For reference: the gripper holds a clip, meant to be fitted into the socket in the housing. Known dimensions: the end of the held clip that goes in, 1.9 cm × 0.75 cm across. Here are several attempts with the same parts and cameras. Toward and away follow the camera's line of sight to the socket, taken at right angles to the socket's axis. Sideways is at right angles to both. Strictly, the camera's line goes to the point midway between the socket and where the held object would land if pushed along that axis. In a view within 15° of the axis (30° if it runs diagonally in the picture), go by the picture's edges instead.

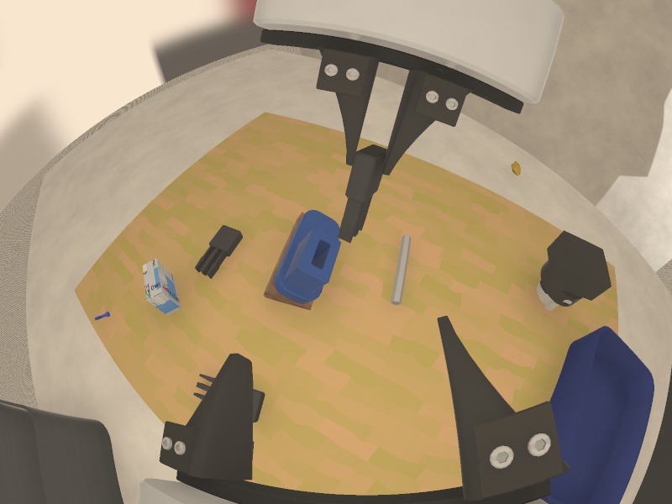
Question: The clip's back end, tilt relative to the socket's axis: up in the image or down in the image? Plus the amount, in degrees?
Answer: up, 28°
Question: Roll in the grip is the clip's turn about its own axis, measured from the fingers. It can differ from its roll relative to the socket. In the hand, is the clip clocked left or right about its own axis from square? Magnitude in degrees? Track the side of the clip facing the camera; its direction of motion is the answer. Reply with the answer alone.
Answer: left, 19°
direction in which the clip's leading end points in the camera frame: [-0.20, 0.76, 0.62]

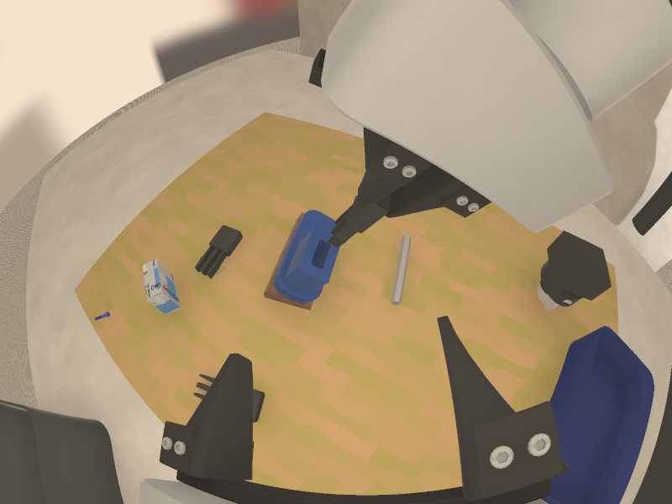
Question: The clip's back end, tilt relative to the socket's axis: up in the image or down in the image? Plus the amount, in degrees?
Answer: 0°
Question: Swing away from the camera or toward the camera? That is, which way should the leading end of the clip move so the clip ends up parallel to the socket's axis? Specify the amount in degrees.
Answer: 0°
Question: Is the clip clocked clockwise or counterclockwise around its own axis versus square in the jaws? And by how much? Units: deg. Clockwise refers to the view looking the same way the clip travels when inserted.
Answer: clockwise, 15°
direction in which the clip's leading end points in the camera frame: [-0.47, 0.37, 0.80]

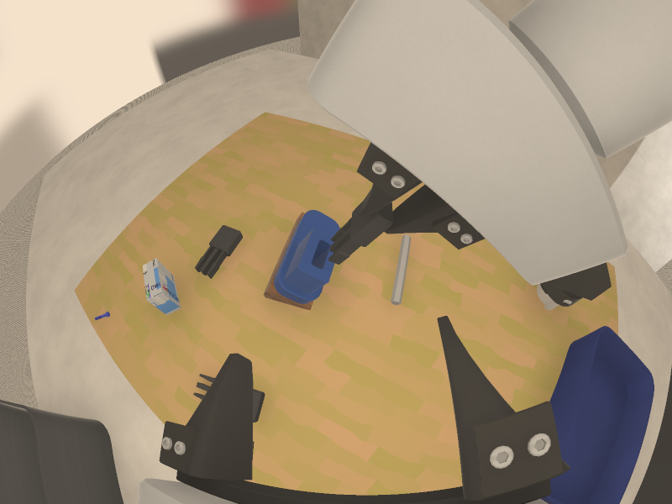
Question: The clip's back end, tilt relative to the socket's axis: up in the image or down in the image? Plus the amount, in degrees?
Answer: up, 3°
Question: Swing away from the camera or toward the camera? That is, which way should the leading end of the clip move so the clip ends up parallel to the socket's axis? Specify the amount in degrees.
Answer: away, 7°
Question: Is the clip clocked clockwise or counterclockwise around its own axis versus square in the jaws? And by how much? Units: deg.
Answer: counterclockwise, 10°
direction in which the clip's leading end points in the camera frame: [-0.50, 0.47, 0.73]

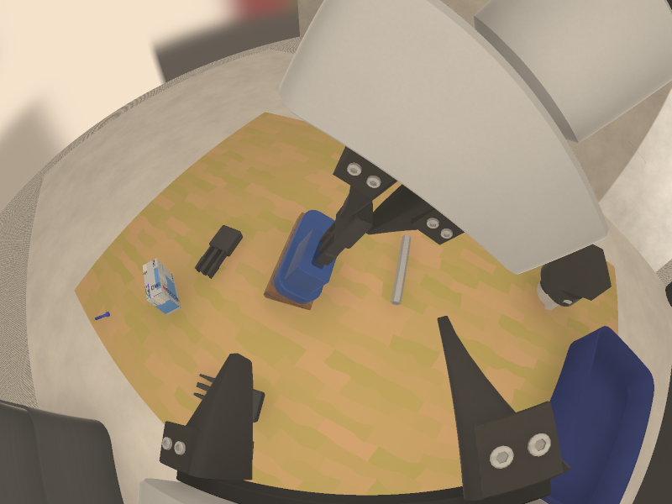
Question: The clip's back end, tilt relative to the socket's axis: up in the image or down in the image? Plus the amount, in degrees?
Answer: up, 5°
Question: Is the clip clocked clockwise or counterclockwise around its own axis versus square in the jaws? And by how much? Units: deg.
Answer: counterclockwise, 10°
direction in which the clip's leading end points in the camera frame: [-0.44, 0.47, 0.76]

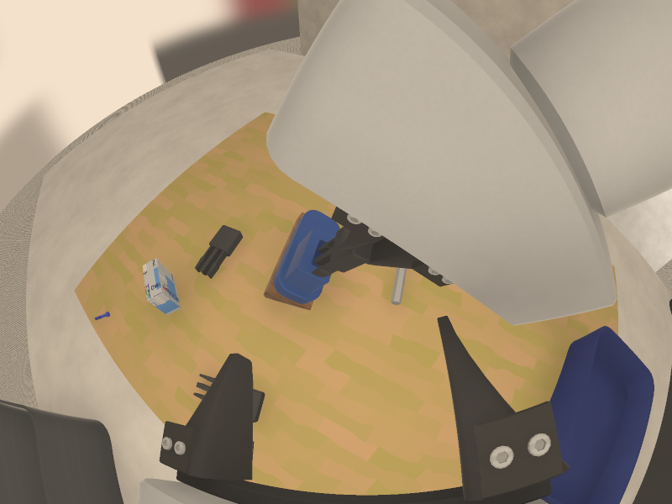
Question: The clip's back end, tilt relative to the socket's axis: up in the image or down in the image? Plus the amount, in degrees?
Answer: down, 4°
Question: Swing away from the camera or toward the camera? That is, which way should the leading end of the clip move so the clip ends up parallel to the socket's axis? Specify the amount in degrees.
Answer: toward, 4°
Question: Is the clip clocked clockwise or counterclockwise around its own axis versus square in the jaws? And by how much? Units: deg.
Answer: counterclockwise, 7°
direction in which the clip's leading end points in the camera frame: [-0.48, 0.28, 0.83]

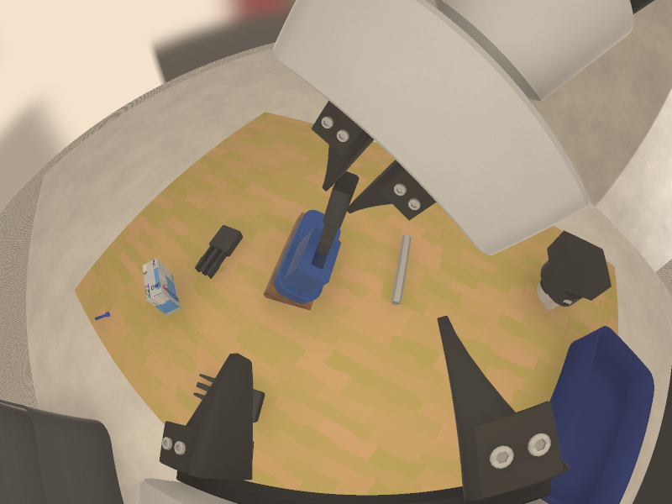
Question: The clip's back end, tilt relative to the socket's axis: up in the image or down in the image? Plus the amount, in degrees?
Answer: up, 20°
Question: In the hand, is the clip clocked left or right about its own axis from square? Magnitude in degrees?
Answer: right, 11°
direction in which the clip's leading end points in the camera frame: [-0.25, 0.64, 0.73]

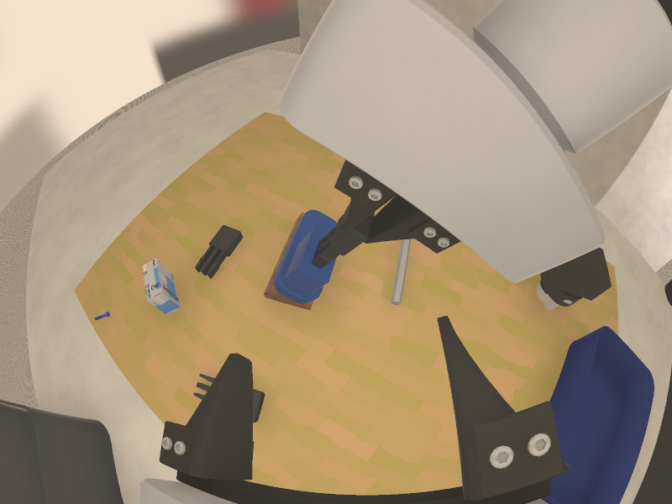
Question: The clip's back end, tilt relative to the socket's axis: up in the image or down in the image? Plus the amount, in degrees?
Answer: 0°
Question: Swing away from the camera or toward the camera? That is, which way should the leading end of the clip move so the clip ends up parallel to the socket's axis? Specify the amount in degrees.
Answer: 0°
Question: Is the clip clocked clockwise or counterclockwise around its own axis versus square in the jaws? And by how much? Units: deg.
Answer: 0°
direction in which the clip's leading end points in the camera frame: [-0.47, 0.37, 0.80]

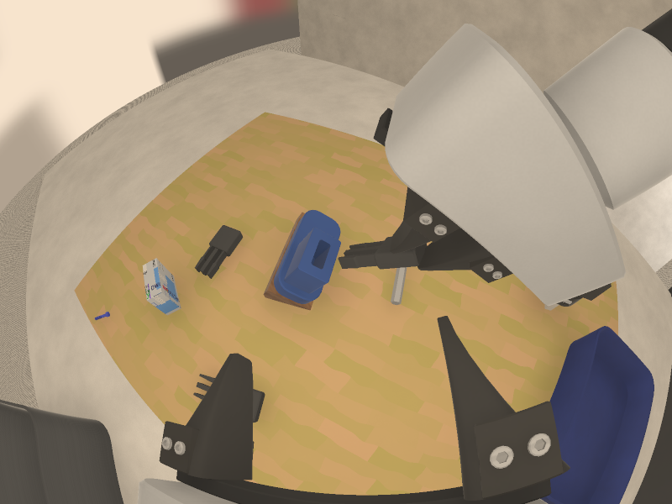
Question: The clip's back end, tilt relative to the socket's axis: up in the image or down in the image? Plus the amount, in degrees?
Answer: down, 24°
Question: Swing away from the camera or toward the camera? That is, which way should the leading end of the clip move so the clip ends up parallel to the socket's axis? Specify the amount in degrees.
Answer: away, 13°
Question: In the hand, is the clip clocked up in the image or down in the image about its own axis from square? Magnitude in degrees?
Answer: up, 26°
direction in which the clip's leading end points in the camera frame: [-0.80, 0.10, 0.59]
